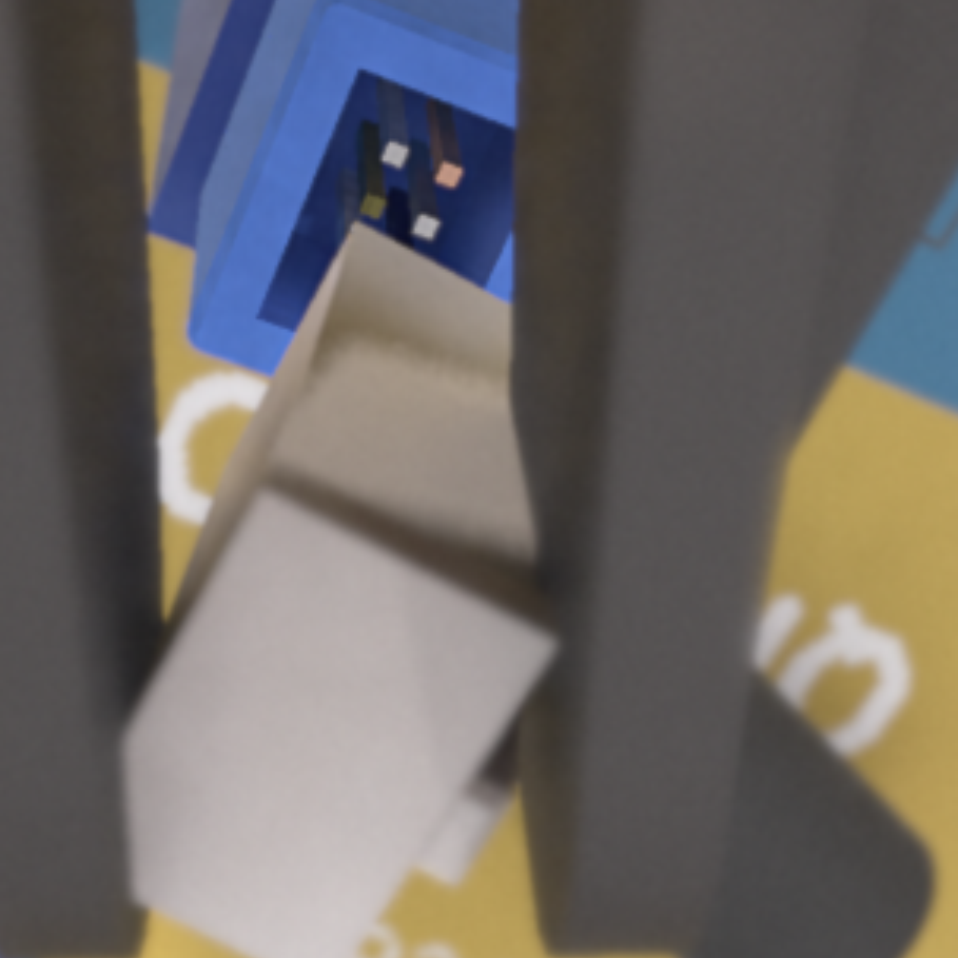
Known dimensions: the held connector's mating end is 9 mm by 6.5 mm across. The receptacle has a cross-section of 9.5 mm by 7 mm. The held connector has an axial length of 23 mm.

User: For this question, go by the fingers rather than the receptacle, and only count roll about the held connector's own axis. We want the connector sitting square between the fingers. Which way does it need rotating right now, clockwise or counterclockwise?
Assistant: It needs rotating counterclockwise, by 28°.
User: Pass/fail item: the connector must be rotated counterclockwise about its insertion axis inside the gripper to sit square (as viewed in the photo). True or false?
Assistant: True
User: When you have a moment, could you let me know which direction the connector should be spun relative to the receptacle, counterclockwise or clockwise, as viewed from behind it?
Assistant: Counterclockwise
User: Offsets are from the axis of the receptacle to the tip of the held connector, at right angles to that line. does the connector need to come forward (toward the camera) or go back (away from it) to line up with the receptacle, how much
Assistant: forward, 1.6 mm
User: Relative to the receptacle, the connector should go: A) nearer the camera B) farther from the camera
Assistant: A
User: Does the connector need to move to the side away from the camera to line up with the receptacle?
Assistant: No
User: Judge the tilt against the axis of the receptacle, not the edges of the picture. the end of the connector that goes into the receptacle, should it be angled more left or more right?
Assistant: left
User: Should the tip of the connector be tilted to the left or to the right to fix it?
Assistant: The tip should be tilted to the left.
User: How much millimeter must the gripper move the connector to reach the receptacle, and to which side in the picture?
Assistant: 1.0 mm to the right
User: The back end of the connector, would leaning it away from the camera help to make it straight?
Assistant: Yes
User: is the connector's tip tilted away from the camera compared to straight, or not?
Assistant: yes
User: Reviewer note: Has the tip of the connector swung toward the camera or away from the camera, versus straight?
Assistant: The tip has swung 6° away from the camera.
